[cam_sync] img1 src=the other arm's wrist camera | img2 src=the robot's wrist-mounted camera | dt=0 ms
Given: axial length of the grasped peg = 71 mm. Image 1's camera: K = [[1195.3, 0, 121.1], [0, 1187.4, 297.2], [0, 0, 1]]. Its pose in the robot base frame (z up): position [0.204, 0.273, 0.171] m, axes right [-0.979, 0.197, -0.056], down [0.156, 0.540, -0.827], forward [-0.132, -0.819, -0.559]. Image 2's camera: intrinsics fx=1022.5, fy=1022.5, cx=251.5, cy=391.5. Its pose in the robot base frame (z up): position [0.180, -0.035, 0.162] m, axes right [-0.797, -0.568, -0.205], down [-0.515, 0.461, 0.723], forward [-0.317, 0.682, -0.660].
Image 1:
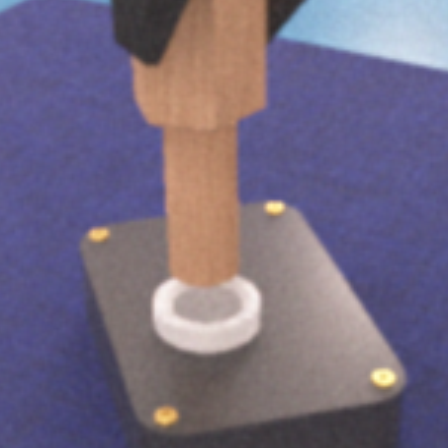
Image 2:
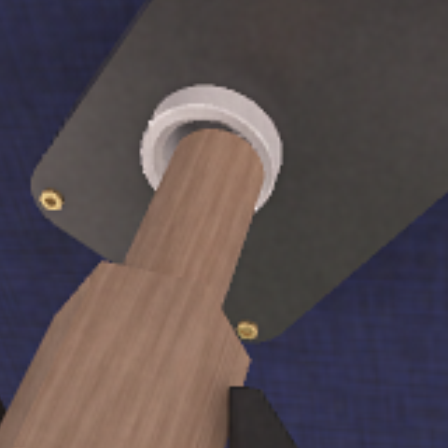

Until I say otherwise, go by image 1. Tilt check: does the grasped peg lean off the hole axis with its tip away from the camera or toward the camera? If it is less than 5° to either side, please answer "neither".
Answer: neither
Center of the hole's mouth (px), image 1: (207, 298)
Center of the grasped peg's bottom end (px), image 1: (204, 268)
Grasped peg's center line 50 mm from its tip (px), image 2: (128, 396)
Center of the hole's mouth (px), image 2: (206, 166)
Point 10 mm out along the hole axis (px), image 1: (206, 259)
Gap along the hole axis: 5.0 mm
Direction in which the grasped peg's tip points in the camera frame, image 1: [0.07, 0.83, 0.55]
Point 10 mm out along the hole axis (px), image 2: (192, 203)
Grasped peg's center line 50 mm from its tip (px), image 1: (197, 50)
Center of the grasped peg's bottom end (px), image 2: (218, 170)
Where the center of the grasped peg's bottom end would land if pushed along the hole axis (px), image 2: (225, 152)
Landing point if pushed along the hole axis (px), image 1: (204, 287)
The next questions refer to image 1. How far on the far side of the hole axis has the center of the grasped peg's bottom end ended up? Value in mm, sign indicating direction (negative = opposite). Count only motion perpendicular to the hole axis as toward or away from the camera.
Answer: 4.5
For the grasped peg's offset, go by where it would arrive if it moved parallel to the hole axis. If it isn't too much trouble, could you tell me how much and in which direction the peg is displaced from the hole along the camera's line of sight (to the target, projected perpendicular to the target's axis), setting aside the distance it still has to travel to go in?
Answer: 4.5 mm away from the camera
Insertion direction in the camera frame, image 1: [0.06, 0.83, 0.56]
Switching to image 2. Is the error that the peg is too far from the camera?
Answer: No
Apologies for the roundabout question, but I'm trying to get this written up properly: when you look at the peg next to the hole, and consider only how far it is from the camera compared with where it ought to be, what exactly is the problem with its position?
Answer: It's too close to the camera
